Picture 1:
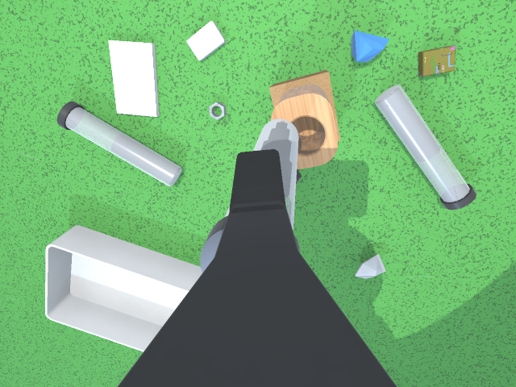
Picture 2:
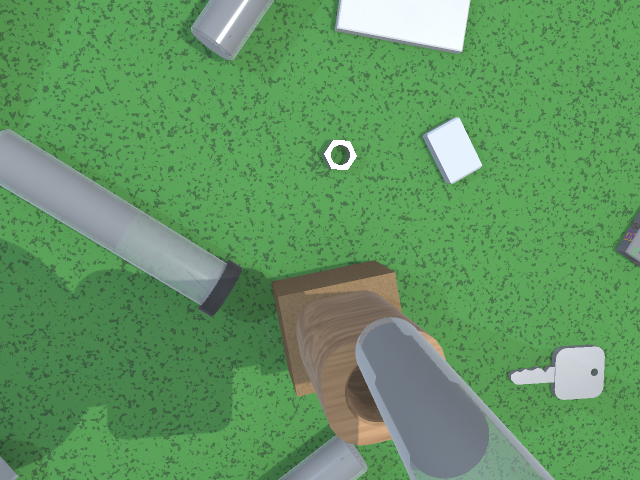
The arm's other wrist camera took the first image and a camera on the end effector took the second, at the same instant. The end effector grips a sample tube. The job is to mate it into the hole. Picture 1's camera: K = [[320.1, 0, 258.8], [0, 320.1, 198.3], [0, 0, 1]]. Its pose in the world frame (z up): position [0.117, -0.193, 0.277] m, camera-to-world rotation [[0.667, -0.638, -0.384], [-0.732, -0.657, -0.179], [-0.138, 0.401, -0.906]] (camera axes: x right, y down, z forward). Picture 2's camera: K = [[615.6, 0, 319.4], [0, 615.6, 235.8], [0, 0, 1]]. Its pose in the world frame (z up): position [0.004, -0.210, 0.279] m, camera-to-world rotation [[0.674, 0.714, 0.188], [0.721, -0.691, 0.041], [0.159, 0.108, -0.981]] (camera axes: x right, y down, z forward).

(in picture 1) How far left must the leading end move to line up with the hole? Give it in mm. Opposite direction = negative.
-14.3
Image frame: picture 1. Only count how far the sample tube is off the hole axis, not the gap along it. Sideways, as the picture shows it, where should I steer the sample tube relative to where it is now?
Further right
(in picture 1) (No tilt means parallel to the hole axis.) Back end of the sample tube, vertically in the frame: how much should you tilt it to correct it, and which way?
4°, up
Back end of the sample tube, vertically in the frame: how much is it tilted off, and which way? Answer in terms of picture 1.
4°, down
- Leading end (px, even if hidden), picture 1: [279, 137]
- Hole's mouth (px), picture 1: [305, 136]
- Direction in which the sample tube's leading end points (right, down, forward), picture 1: [0.13, -0.47, 0.88]
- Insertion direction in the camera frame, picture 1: [0.14, -0.40, 0.91]
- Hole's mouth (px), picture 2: [381, 390]
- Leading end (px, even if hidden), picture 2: [389, 350]
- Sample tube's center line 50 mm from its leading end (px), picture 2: [433, 416]
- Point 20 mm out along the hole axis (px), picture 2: [399, 415]
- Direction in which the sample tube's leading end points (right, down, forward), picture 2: [-0.09, -0.12, 0.99]
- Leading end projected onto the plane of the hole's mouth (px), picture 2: [385, 345]
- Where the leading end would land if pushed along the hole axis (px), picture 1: [280, 135]
